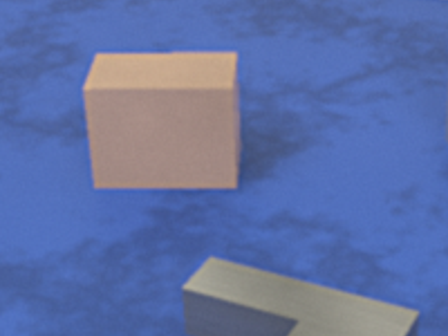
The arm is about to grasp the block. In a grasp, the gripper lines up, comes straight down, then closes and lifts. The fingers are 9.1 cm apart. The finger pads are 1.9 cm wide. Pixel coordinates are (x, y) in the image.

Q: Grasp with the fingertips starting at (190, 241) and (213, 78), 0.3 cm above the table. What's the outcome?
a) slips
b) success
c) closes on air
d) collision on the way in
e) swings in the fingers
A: b
